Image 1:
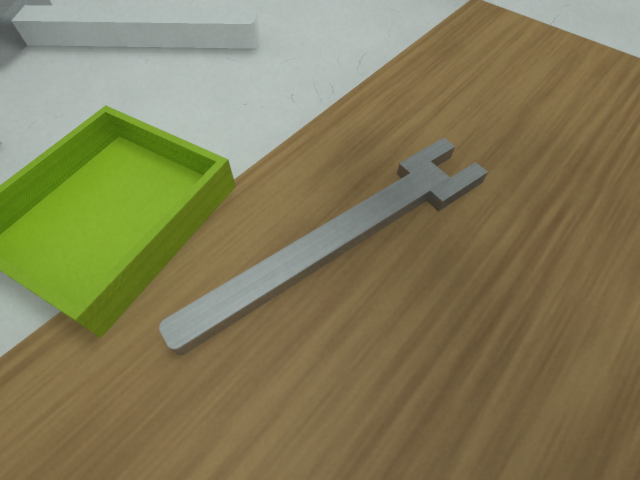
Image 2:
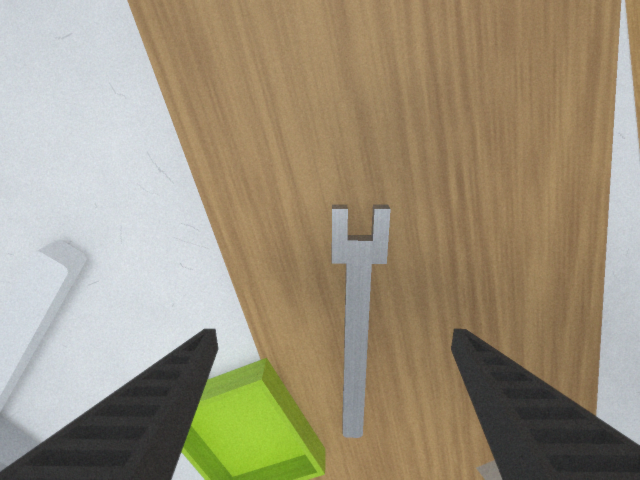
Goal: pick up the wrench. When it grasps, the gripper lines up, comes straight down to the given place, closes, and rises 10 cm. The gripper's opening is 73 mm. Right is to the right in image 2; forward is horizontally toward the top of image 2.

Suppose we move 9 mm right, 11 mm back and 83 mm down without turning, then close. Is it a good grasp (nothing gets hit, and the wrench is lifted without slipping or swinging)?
No
